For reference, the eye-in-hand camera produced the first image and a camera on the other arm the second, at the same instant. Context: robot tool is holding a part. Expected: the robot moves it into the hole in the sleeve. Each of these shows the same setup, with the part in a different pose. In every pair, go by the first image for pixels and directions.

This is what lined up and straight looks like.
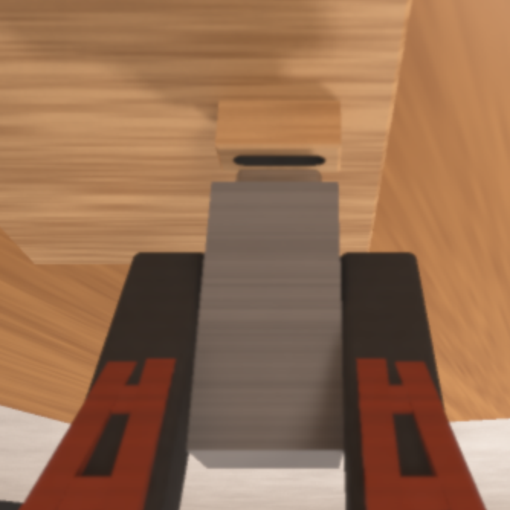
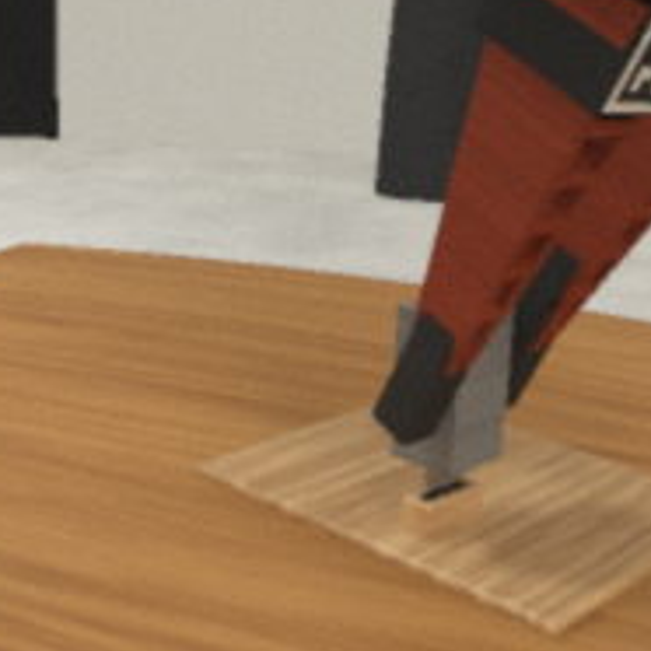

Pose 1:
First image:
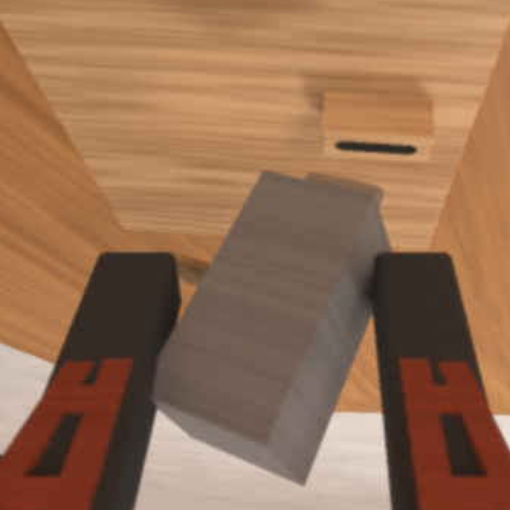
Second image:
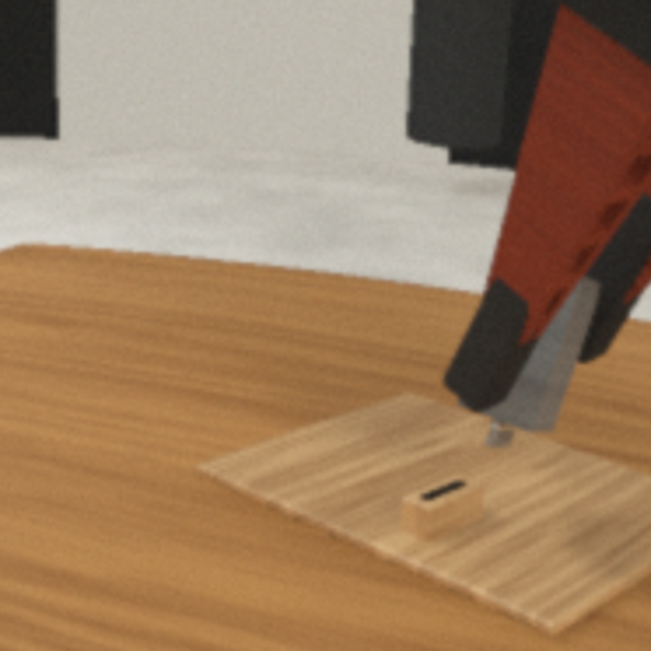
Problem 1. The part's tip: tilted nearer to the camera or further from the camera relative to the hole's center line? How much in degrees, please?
4° further
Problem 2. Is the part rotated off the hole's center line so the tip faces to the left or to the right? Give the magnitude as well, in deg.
19° right
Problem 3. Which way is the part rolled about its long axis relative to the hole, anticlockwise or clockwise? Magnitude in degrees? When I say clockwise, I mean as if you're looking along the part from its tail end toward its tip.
16° anticlockwise
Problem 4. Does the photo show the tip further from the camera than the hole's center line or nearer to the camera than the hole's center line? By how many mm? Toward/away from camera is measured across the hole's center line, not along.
8.7 mm nearer
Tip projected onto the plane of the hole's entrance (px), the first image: (349, 115)
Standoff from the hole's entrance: 10.7 mm

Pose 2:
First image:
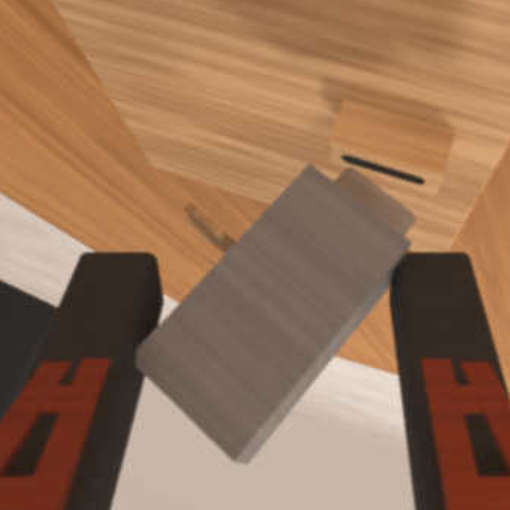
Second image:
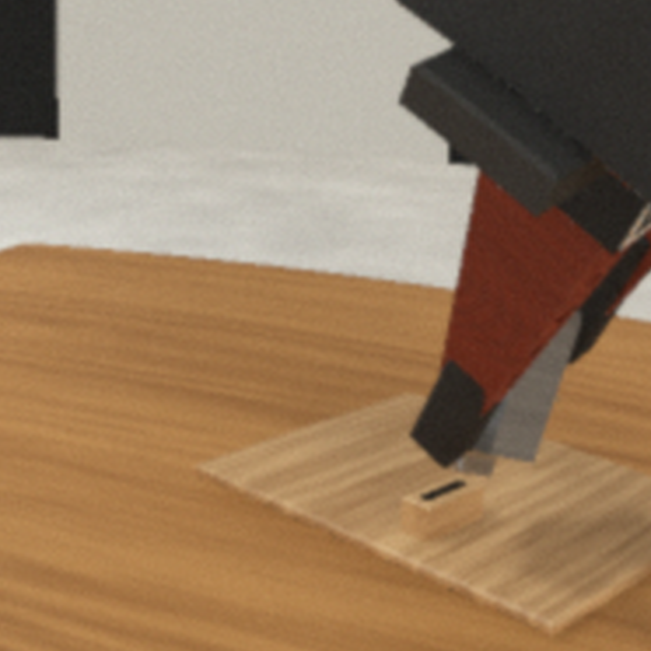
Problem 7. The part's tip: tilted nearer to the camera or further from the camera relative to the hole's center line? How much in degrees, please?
1° further
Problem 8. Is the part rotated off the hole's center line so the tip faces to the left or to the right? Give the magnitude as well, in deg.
21° right
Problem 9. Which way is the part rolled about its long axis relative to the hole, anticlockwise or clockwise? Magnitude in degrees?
0°
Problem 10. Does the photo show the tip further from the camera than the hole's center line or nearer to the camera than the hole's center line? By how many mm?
7.4 mm nearer
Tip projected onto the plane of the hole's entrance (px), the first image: (395, 151)
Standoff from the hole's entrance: 6.1 mm
